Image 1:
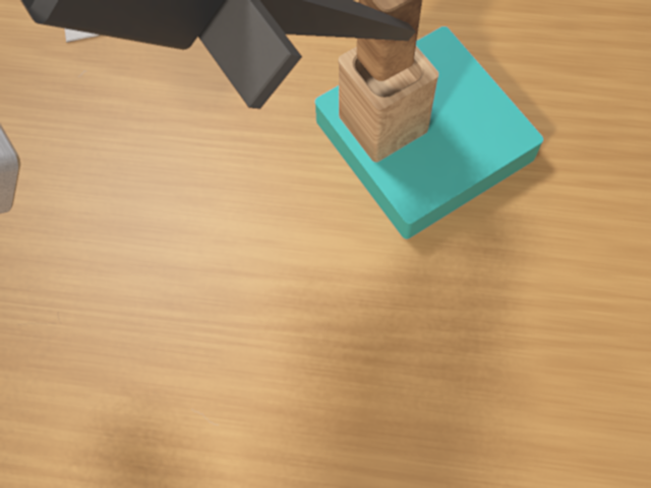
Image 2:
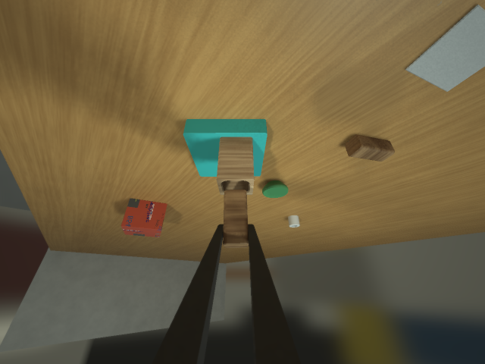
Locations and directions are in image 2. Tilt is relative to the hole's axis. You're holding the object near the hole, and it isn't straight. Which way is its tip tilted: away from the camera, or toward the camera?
toward
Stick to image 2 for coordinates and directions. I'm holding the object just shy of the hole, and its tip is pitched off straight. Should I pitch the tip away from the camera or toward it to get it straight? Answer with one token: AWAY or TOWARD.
AWAY
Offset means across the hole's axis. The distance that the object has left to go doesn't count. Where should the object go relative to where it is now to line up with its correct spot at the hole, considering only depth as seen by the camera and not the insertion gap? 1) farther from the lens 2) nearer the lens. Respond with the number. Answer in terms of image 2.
1
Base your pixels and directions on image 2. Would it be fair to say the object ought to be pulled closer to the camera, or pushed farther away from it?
pushed
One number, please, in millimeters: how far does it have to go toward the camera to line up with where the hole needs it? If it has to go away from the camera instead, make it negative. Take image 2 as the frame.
-2.3 mm
